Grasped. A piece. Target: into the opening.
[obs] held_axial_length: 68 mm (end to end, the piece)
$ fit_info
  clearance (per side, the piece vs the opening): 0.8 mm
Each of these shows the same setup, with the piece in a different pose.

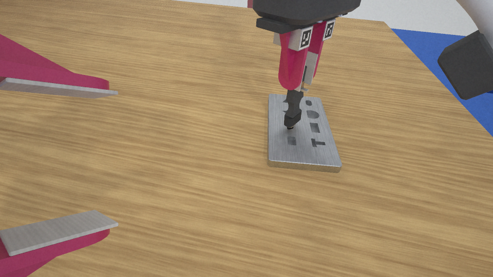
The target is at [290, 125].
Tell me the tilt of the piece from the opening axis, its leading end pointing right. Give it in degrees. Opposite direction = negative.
+5

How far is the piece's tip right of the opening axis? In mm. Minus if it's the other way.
+2

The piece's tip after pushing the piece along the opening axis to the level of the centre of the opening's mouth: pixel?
[291, 125]

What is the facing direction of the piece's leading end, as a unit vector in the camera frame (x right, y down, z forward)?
[0.04, 0.75, 0.66]

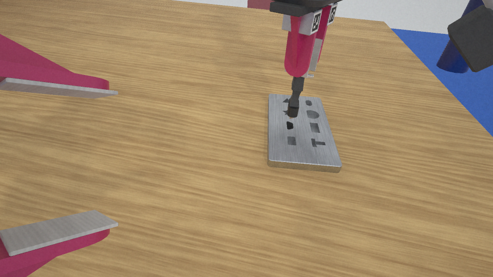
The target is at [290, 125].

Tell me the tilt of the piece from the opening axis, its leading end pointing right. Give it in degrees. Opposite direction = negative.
0

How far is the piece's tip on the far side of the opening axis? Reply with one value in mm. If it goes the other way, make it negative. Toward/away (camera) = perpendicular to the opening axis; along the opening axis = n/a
+3

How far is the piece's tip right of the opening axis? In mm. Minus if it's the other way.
0

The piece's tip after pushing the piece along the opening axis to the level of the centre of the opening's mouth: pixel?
[289, 124]

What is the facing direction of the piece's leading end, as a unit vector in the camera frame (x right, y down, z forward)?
[-0.05, 0.78, 0.62]

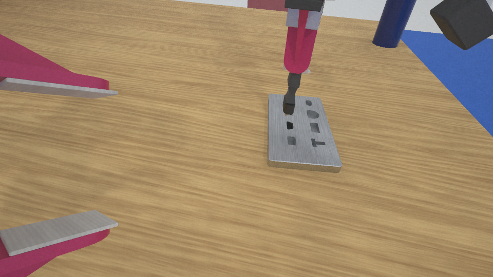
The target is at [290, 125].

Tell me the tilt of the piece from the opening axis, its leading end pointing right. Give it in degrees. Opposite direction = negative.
-2

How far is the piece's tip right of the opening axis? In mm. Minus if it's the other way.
-6

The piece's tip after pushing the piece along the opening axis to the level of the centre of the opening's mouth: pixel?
[284, 125]

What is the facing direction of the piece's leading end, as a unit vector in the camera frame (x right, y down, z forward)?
[-0.08, 0.78, 0.63]

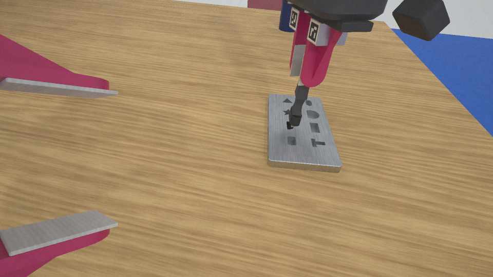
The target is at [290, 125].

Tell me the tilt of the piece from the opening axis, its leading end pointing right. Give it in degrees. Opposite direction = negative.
-3

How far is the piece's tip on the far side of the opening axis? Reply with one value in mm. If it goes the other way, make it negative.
-6

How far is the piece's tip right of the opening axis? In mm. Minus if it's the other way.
+3

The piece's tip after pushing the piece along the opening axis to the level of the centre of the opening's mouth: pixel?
[291, 128]

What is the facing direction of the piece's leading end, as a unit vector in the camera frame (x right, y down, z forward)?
[-0.11, 0.79, 0.60]

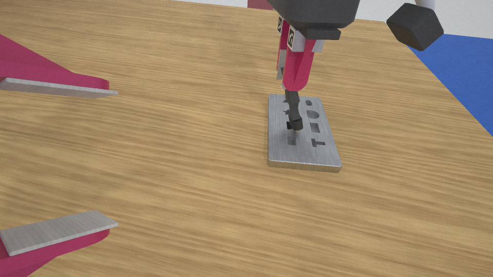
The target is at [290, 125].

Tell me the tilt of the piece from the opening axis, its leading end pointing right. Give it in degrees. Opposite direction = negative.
+18

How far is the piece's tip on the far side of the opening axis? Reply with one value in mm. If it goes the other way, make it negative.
-8

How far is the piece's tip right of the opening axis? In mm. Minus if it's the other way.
+8

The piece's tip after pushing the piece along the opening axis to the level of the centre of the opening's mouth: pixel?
[296, 130]

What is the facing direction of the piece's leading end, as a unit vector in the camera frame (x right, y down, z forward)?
[0.23, 0.84, 0.49]

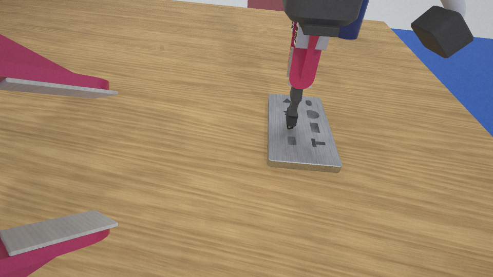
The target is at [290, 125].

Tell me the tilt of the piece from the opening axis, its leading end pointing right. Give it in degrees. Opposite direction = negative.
0

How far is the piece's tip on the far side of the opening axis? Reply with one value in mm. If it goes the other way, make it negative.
0

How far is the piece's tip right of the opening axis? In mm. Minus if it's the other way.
0

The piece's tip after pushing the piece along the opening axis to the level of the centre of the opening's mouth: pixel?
[289, 125]

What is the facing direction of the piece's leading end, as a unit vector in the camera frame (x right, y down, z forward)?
[-0.05, 0.78, 0.62]

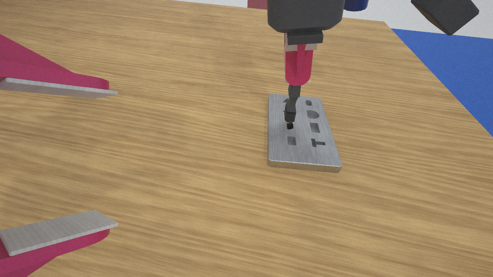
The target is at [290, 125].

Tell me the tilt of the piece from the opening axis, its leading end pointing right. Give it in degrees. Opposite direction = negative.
0

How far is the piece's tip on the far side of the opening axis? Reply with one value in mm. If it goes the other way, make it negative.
+4

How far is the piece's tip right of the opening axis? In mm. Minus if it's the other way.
-3

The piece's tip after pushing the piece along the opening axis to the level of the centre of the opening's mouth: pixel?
[287, 123]

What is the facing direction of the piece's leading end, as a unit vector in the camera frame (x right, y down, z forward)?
[-0.05, 0.77, 0.63]

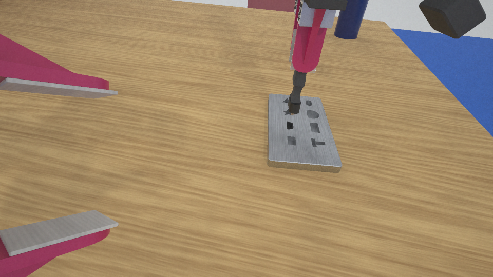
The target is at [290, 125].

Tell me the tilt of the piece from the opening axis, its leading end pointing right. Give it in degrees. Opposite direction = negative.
0

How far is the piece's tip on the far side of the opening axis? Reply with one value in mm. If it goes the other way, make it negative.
0

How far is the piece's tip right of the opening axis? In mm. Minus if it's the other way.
0

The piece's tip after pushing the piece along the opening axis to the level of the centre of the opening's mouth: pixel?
[290, 125]

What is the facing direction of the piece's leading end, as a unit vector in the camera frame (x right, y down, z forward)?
[-0.05, 0.78, 0.62]
